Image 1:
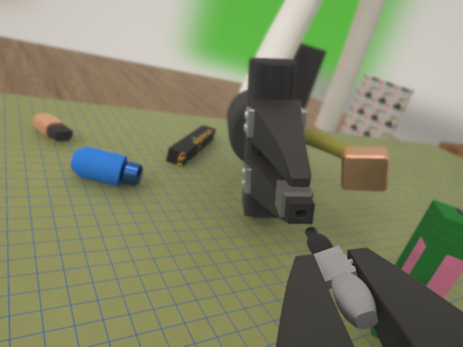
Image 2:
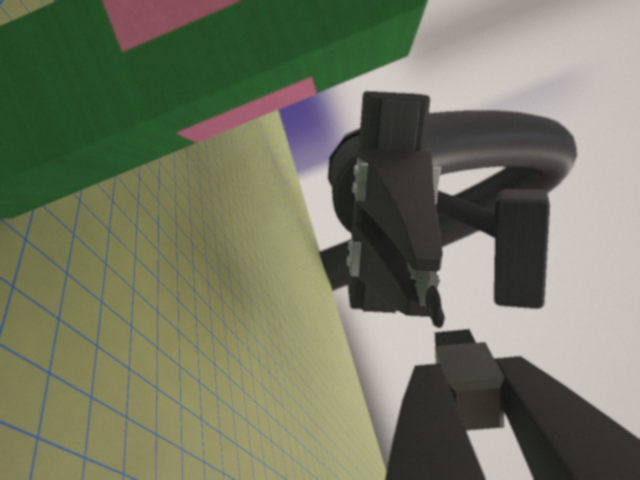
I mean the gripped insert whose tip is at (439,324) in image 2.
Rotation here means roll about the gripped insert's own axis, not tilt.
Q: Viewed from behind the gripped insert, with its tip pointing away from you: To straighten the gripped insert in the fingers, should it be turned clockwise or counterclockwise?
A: clockwise
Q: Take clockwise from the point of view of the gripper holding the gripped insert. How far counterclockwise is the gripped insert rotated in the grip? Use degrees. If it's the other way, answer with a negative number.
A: 11
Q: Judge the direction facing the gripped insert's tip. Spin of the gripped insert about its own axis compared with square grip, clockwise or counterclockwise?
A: clockwise
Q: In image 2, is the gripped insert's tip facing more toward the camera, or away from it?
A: toward
